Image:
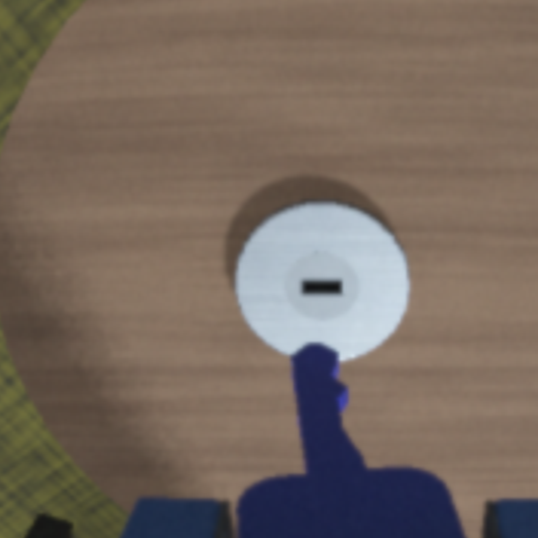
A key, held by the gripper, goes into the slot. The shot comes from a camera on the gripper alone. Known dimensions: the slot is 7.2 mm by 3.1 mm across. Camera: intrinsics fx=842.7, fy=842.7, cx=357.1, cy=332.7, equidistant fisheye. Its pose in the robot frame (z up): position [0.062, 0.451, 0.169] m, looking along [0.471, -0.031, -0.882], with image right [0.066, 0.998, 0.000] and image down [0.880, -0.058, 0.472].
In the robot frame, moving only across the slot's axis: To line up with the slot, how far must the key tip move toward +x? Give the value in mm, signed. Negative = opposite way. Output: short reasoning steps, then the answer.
Move to the right ≈ 0.3 mm, along [0.17, 0.99, 0.00]
Move further from the camera ≈ 3.7 mm, along [0.99, -0.17, 0.00]
x: 0.3 × 0.17 + 3.7 × 0.99 = 3.7 mm
Answer: +3.7
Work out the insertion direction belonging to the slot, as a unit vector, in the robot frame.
[0.00, 0.00, -1.00]
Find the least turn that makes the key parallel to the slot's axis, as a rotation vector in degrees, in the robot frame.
[8, -1, 0]
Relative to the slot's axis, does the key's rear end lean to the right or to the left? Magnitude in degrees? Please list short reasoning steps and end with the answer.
Tip at (313, 350)
30 mm back along its center line: (339, 487)
If it were straight, that would be at (301, 487)
The difference has a component of 37.7 px to the right
At about 9.25 px/mm, that's 37.7 / 9.25 = 4.1 mm
Its rear end leans asin(4.1 / 30) = 8° that way, so its tip points to the left
Answer: Right, 8°
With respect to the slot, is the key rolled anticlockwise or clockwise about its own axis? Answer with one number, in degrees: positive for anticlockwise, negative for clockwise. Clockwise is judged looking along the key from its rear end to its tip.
0
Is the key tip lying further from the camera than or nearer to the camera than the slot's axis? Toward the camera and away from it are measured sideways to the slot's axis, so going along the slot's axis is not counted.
Nearer
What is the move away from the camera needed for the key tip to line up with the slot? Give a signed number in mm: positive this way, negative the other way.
+3.7
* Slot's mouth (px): (321, 287)
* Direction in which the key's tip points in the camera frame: [-0.14, -0.48, 0.87]
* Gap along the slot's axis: 28.7 mm
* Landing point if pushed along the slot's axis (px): (321, 267)
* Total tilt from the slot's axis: 8°
